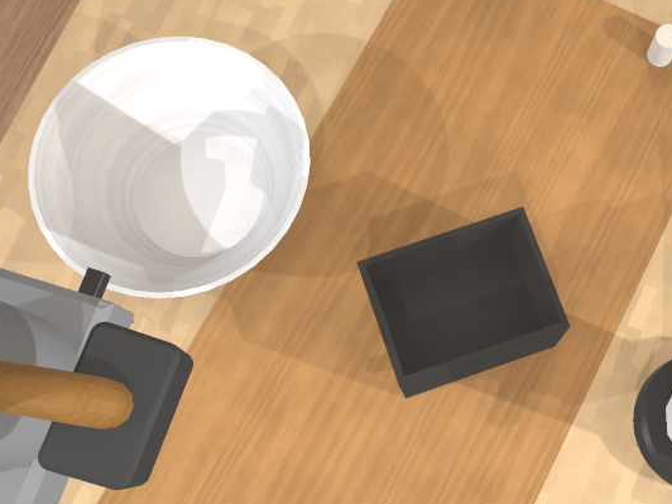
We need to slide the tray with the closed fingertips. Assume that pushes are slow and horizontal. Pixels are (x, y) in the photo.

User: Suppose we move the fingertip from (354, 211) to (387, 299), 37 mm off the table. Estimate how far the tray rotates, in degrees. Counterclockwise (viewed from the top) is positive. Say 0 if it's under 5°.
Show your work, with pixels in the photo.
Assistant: In the photo, it goes mostly down.
The center of mass is at (461, 309). Projected to the push's height, it's at (462, 302).
The push's line passes left of the center of mass.
Pushing down, left of the center of mass, turns it counterclockwise.
Answer: 19
